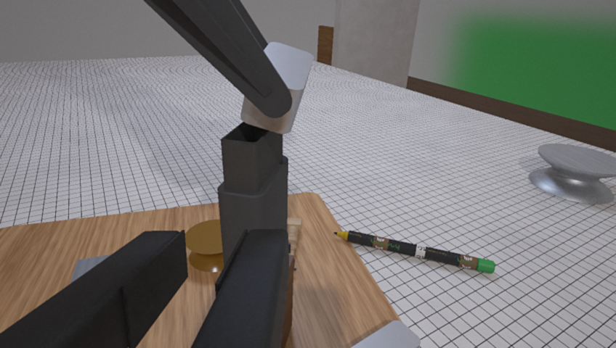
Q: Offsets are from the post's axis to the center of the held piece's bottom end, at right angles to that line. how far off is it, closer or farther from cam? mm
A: farther, 2.9 mm
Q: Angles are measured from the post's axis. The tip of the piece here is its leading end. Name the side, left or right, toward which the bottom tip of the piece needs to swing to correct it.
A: right
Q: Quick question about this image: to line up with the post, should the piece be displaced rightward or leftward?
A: It should be displaced leftward.
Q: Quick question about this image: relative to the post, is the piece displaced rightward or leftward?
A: It's displaced rightward.
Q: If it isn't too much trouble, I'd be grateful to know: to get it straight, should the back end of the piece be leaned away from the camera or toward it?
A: Away
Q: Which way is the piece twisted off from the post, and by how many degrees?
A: Counterclockwise, 7.1°
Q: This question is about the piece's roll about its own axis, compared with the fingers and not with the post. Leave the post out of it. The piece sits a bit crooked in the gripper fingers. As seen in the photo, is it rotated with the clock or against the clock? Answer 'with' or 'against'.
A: with
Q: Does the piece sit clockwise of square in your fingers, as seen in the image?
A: Yes
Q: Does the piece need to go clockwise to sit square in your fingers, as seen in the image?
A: No
